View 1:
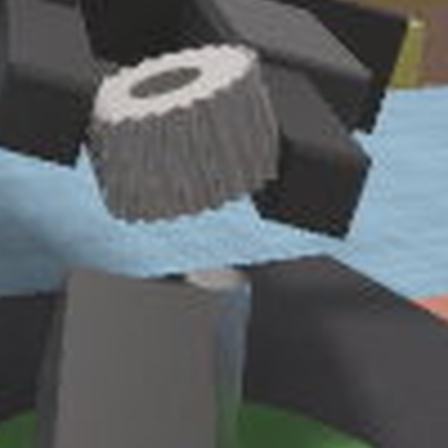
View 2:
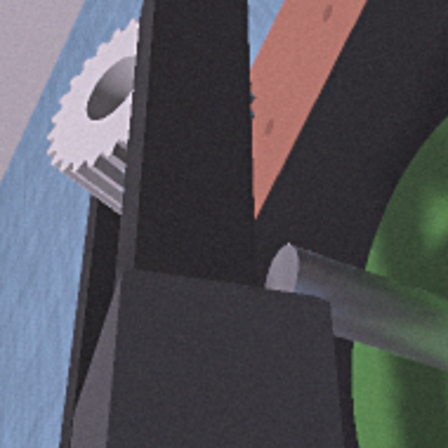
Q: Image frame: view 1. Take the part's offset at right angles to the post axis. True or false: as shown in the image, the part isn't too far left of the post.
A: False
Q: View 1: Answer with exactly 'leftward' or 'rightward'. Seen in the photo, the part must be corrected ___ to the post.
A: rightward
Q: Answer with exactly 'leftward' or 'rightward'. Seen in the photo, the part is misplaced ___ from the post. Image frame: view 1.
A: leftward
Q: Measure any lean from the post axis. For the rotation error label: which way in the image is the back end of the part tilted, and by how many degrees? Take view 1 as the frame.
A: Left, 20.3°
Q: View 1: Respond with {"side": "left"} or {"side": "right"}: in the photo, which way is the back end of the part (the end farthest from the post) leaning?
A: {"side": "left"}
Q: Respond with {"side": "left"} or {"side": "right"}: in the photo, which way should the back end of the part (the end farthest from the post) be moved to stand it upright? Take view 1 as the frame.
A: {"side": "right"}
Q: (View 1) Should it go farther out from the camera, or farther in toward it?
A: Farther out from the camera, 11.8 mm.
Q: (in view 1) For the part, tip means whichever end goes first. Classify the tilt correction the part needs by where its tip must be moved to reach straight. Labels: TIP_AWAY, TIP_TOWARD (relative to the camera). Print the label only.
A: TIP_TOWARD
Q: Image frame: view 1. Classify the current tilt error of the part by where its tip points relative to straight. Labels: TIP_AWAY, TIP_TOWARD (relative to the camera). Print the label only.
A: TIP_AWAY
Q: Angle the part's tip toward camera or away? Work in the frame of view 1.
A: toward
